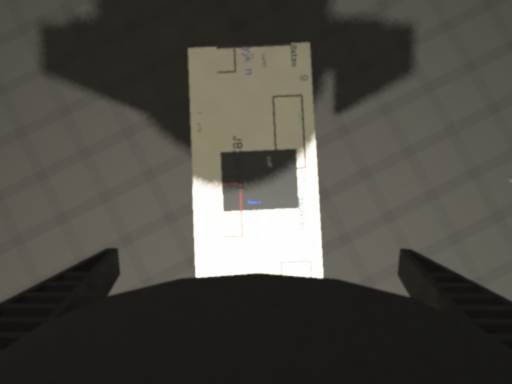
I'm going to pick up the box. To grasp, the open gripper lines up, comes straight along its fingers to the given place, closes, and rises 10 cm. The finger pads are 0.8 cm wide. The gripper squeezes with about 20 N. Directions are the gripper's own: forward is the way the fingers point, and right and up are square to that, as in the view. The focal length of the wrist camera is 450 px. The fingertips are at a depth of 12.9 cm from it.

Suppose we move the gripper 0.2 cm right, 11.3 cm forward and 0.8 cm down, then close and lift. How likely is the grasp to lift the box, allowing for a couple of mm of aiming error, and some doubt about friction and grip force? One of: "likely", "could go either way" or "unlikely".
likely
